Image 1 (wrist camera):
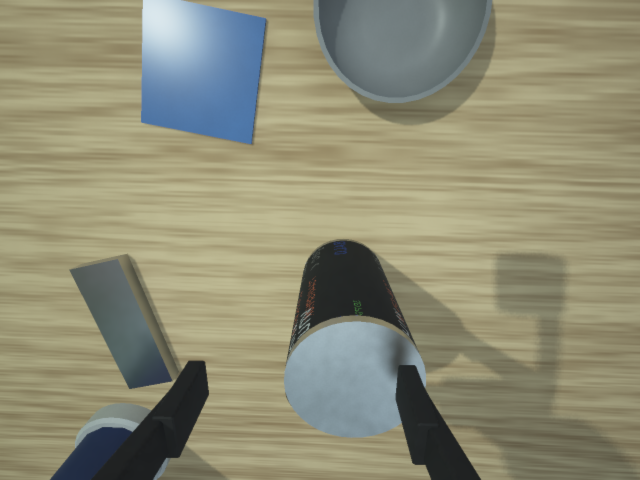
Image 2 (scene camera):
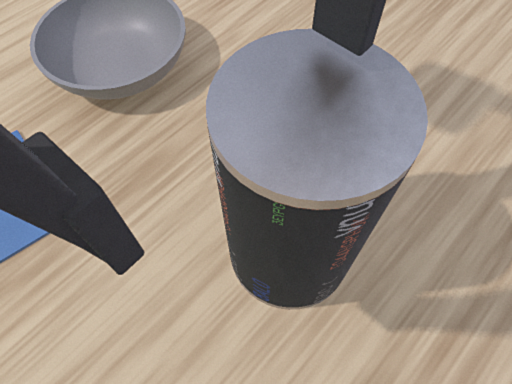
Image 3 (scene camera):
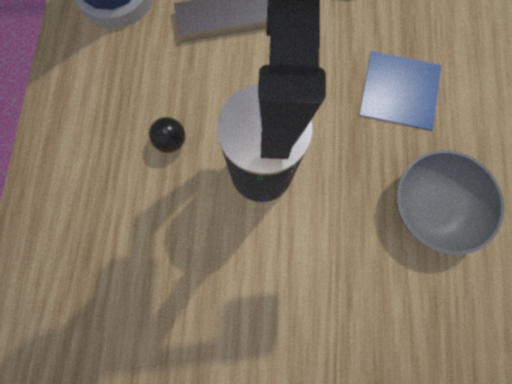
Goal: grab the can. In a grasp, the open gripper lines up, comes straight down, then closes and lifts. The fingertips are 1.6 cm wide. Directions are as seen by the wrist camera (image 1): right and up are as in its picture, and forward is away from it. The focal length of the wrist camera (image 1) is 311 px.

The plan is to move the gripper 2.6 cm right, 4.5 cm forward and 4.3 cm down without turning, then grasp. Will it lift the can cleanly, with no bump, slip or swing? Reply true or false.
false
